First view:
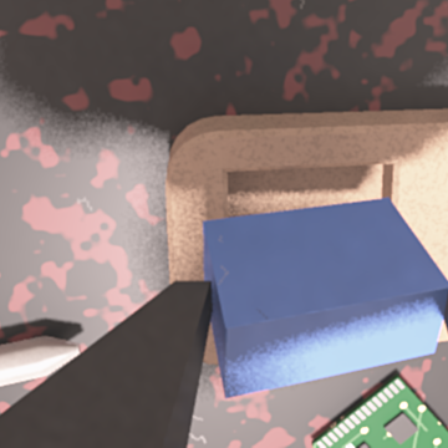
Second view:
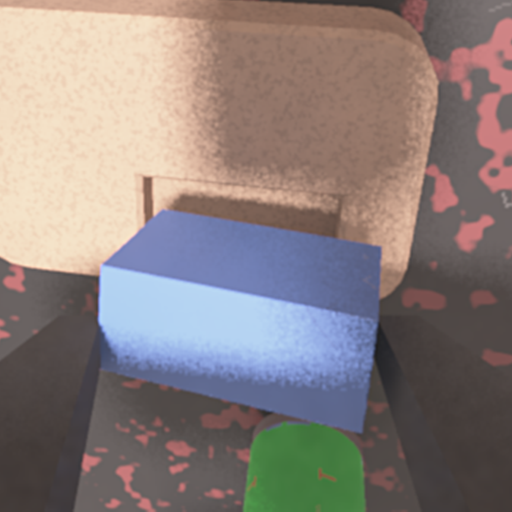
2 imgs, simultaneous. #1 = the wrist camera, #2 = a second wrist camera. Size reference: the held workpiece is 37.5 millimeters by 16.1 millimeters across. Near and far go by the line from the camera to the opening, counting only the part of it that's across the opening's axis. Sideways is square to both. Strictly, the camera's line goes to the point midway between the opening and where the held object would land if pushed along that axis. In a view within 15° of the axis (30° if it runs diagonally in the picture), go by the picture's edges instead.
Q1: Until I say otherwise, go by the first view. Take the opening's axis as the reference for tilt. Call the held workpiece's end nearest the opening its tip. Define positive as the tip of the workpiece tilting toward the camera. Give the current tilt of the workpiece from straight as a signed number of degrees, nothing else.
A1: 15.9

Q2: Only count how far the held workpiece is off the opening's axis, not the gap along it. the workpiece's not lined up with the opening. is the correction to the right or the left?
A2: to the right

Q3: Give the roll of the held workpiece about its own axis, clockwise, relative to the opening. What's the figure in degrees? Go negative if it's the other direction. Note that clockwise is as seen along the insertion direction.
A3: 0.0
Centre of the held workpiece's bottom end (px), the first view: [297, 240]
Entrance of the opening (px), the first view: [313, 204]
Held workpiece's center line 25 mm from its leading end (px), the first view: [340, 341]
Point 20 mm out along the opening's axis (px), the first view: [333, 245]
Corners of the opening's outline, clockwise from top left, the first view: [227, 173], [395, 165], [391, 232], [229, 244]
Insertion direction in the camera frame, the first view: [-0.17, -0.23, 0.96]
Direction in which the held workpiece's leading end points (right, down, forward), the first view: [-0.28, -0.46, 0.84]
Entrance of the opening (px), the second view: [238, 226]
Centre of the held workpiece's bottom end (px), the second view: [263, 270]
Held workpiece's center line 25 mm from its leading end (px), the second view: [226, 346]
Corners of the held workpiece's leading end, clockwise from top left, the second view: [162, 208], [382, 245], [370, 336], [157, 292]
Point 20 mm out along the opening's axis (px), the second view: [223, 296]
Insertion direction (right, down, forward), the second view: [0.17, -0.43, 0.89]
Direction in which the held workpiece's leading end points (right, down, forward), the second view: [0.28, -0.18, 0.94]
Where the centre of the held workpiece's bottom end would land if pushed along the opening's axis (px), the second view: [269, 223]
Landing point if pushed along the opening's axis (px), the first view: [287, 211]

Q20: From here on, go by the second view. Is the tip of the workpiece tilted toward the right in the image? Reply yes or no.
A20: yes

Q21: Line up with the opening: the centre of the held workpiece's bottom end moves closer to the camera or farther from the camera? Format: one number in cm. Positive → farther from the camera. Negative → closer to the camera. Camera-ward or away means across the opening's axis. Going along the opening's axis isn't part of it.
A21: +0.2
